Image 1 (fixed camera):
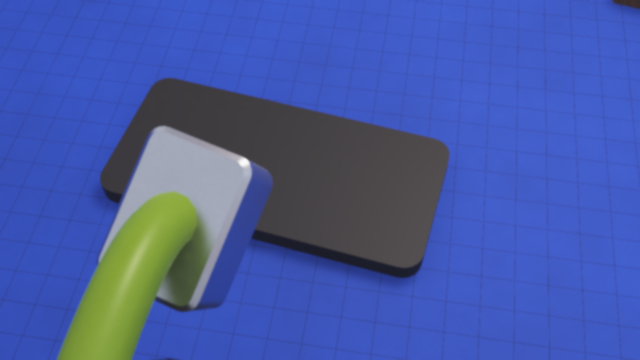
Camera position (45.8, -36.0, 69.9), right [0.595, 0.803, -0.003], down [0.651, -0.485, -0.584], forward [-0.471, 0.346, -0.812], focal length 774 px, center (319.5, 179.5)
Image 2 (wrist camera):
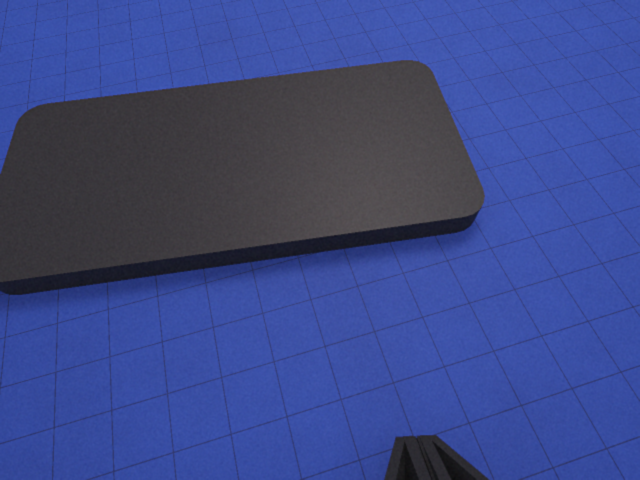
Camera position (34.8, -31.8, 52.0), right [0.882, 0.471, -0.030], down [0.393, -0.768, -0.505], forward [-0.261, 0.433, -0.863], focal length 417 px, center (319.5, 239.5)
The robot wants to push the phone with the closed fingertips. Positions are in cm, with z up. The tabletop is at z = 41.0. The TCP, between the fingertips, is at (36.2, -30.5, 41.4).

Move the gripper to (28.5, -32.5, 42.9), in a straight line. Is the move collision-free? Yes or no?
Yes
